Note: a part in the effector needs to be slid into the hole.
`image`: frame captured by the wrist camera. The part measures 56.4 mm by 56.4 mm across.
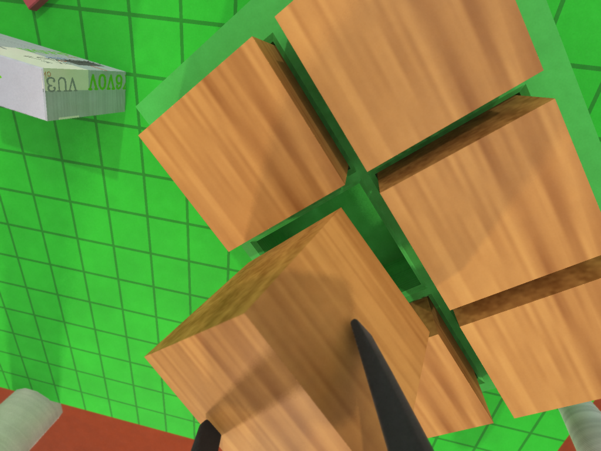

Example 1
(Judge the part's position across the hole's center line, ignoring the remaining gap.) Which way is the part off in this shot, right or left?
It's off to the left.
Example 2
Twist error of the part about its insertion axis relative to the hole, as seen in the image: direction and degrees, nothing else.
counterclockwise 5°
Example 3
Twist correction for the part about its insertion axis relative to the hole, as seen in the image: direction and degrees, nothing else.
clockwise 5°
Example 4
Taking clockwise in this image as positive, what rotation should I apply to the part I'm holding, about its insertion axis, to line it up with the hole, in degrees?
+5°
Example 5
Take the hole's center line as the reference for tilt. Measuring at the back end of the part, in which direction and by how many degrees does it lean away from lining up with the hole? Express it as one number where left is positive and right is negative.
+16°
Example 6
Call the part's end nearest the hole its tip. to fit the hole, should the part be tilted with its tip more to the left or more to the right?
left
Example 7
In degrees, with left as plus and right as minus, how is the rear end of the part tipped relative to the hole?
+16°
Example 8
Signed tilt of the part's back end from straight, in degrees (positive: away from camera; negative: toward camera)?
+6°
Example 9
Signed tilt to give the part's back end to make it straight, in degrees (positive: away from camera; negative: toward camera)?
-6°
